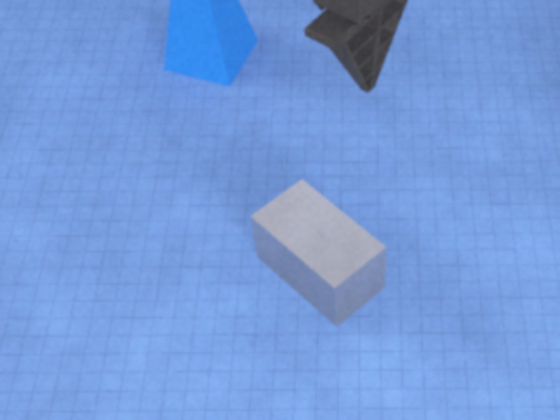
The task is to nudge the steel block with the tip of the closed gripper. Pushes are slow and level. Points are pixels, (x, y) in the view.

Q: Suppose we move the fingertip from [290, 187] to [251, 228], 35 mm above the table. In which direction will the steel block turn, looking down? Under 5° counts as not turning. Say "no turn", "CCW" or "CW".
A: CCW
